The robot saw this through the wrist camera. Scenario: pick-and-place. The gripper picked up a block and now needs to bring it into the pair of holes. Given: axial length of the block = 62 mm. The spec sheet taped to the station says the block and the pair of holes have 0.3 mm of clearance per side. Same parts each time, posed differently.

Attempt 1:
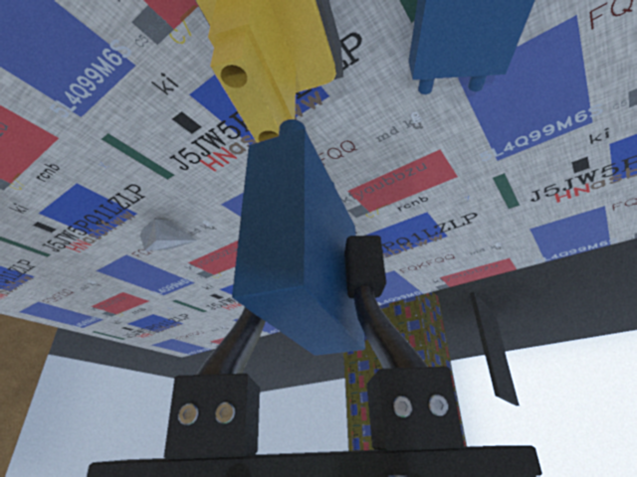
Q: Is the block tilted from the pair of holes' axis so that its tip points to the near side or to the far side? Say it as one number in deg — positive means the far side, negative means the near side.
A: 0

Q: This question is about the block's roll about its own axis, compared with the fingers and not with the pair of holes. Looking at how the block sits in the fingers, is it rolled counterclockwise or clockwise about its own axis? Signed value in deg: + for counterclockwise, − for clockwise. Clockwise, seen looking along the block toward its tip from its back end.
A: 20

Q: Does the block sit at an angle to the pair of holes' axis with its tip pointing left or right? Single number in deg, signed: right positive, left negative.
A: 0

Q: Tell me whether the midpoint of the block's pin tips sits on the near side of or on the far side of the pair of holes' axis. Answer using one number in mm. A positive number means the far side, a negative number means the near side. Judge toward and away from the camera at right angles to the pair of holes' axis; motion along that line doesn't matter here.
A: 0.7

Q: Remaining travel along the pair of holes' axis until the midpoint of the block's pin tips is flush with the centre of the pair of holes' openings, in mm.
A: 22.1 mm

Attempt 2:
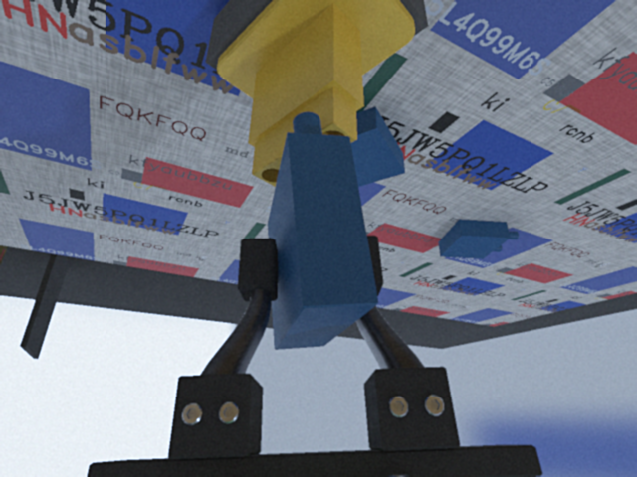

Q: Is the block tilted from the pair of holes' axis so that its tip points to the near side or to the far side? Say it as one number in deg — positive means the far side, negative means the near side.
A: -1

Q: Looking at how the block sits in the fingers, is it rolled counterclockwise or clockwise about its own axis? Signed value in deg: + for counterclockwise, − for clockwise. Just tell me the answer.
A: -12

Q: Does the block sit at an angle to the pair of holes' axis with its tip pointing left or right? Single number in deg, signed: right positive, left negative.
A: -7

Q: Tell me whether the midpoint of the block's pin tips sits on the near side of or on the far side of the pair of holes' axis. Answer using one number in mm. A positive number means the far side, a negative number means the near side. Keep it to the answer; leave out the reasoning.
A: -5.2

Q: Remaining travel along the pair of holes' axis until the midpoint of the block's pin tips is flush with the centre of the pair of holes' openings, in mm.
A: 0.7 mm

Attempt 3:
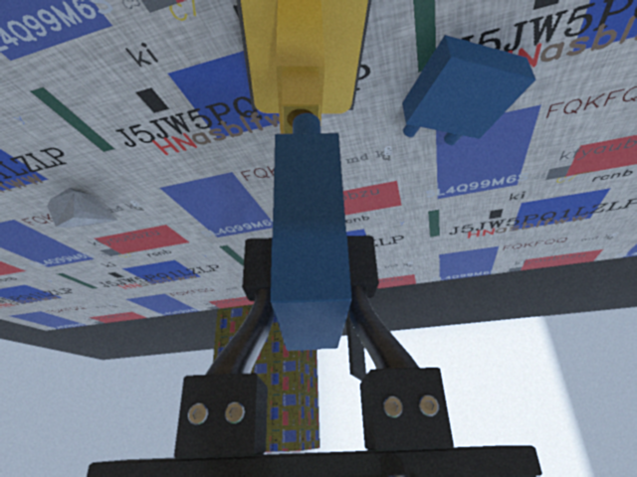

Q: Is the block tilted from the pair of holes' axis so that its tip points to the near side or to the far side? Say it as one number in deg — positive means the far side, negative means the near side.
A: 0

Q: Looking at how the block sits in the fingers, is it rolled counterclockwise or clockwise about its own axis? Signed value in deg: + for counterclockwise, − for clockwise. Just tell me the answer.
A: 0

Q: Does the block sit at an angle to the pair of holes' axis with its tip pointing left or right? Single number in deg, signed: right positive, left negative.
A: 0

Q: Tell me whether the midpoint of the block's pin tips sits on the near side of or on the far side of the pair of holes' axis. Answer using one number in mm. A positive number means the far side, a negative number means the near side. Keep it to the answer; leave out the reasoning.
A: -2.0

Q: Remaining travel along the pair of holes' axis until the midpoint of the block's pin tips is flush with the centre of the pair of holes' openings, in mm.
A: 3.2 mm

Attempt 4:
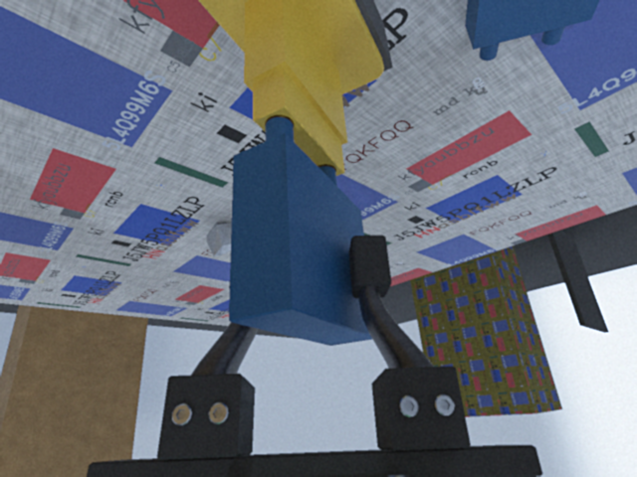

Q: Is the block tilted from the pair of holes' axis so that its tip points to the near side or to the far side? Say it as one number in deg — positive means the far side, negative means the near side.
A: 0

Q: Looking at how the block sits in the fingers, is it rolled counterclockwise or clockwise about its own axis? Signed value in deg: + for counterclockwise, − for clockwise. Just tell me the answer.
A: 29

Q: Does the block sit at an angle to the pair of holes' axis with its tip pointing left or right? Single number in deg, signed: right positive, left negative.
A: 0

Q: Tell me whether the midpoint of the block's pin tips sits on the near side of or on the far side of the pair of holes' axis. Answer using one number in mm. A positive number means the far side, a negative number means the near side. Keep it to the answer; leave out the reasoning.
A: 0.0

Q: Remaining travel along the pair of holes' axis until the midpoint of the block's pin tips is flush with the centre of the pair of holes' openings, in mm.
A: 0.2 mm

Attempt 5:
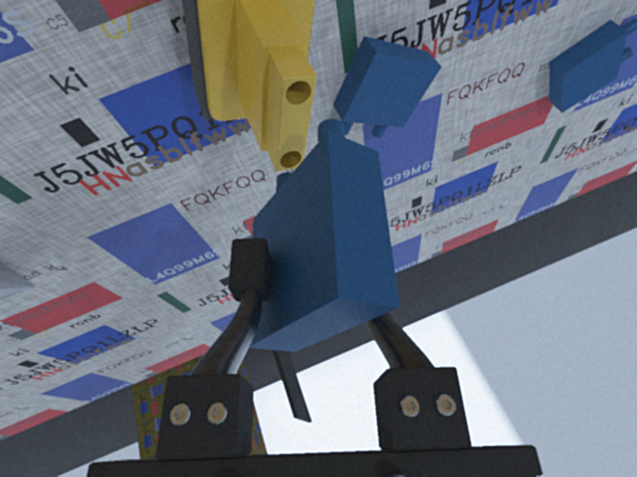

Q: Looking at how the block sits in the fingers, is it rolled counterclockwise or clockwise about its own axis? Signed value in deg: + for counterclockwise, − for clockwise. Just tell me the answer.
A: -31

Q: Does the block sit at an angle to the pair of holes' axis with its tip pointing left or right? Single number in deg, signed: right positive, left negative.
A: 19

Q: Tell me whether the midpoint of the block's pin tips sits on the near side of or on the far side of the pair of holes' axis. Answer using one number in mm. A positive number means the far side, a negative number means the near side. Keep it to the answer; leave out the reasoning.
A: -0.1

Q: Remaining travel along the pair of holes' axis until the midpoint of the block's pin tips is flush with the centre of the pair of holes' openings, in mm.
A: 14.2 mm

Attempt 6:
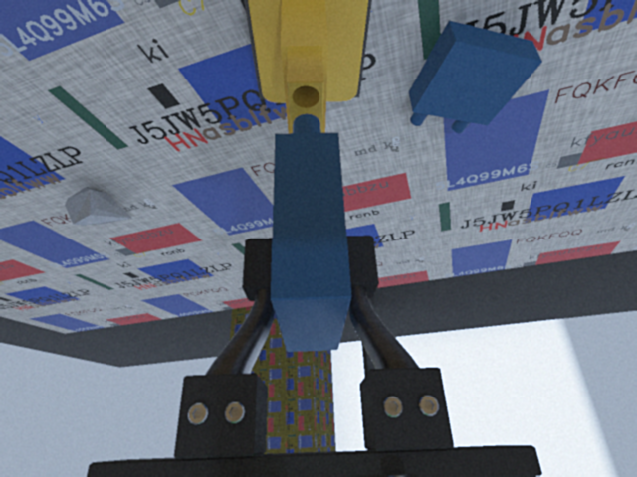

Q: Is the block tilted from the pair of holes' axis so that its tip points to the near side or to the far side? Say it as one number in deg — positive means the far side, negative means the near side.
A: 0

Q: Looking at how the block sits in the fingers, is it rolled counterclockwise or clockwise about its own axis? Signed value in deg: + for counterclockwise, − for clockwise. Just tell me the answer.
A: 0

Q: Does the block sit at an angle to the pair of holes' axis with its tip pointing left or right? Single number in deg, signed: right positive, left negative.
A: 0

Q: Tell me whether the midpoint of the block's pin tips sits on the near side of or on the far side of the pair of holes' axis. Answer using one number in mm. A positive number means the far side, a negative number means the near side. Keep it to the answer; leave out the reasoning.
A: 0.0

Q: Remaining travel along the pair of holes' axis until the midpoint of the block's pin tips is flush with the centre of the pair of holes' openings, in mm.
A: 11.5 mm

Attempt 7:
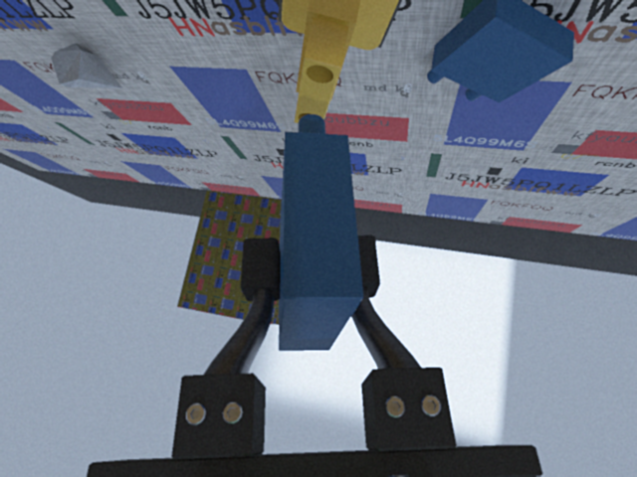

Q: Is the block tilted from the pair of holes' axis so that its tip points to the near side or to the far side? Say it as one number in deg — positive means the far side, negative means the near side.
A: 18

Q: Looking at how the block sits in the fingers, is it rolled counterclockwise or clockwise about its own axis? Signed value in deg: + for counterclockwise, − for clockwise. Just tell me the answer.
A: -6

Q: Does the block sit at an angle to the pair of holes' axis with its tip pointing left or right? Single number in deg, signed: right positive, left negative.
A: -10

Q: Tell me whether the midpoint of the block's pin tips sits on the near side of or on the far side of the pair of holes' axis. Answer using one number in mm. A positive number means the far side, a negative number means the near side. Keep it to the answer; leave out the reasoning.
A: -1.4

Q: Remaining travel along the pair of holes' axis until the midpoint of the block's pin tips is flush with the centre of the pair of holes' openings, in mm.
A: 22.5 mm

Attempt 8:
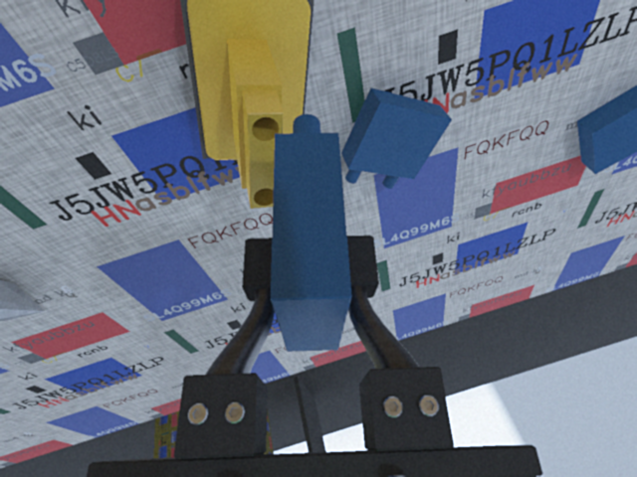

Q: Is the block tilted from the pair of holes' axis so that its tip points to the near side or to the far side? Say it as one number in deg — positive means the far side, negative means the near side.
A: -11

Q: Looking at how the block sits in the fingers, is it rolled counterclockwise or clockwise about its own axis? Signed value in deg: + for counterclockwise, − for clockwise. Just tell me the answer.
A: 0

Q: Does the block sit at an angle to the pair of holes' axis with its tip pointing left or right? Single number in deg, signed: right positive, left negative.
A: 13

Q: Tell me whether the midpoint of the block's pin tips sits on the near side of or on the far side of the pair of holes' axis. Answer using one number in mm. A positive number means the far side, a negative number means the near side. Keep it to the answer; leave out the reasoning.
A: -3.4

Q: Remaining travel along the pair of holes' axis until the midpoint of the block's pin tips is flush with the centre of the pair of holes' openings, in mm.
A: 4.8 mm
